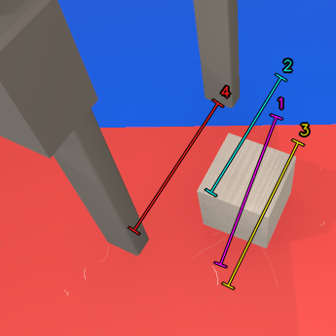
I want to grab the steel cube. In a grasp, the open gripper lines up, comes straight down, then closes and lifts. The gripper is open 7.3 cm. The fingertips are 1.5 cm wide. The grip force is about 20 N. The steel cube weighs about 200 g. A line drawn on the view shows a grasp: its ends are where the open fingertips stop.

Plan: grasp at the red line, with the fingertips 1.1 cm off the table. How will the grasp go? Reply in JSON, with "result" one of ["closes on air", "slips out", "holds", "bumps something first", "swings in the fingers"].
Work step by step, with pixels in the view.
Open fingertips: (134, 230) and (218, 103)
Way in: clear.
Between the pads: nothing. They close 1.1 cm to the side of it.
Answer: {"result": "closes on air"}
